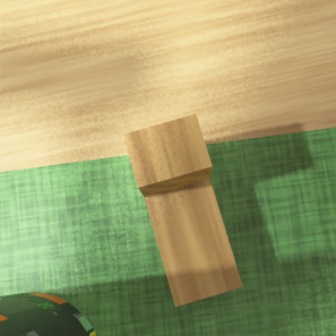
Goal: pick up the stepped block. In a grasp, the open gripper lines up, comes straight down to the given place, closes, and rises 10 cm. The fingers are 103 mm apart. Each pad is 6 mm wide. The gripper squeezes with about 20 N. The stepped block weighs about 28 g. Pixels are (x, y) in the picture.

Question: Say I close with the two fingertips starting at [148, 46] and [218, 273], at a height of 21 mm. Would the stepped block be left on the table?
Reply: No.
